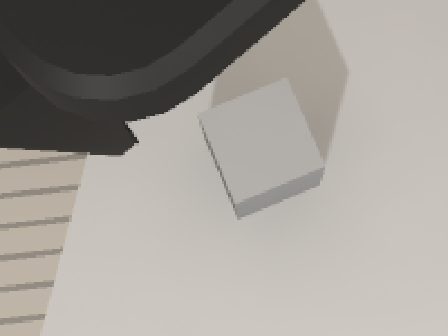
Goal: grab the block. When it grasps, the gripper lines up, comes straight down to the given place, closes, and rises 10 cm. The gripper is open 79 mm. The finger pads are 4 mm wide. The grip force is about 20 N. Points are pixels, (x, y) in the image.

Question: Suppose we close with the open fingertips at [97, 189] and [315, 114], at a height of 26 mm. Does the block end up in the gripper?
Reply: Yes.
